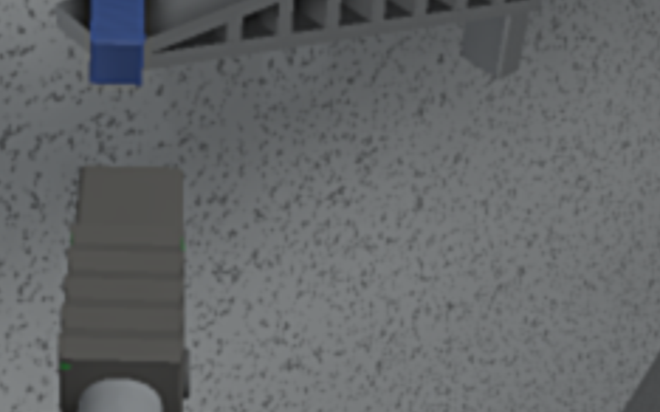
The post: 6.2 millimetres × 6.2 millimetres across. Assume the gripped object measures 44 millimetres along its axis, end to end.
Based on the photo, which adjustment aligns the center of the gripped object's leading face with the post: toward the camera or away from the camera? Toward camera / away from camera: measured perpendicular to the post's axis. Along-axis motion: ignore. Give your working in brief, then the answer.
Leading end at (131, 204), post at (116, 64)
Gap along the axis ≈ 19.2 mm
Pushed straight on, it lands at (130, 98)
Its miss has a component of 34.0 px away from the camera
Scale that way ≈ 7.14 px/mm
Offset = 34.0 / 7.14 = 4.8 mm
Answer: toward
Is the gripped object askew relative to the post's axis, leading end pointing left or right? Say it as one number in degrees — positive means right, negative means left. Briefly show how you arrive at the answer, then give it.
Leading end at (131, 204)
20 mm back along its center line: (124, 345)
If it were straight, that would be at (132, 345)
The difference has a component of 8.5 px left
At about 10.93 px/mm, that's 8.5 / 10.93 = 0.8 mm
Its tail end leans asin(0.8 / 20) = 2° that way, so its leading end points right
Answer: 2
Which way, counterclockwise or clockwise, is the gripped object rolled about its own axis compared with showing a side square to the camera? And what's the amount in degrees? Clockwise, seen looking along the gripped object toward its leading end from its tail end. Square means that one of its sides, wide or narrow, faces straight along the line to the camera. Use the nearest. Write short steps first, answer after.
Across its leading end, its midline runs from (80, 203) to (182, 205)
Square to the camera, that would run from (80, 201) to (182, 207)
So it's rolled about 2° counterclockwise
Answer: counterclockwise, 2 deg
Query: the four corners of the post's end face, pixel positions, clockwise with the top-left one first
(90, 40), (144, 42), (142, 87), (88, 85)
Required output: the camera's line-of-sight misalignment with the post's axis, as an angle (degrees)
34 deg
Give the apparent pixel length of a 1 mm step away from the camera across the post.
7.3
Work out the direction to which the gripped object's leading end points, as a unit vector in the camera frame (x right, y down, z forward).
[0.04, -0.54, 0.84]
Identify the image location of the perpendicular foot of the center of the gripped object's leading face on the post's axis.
(115, 168)
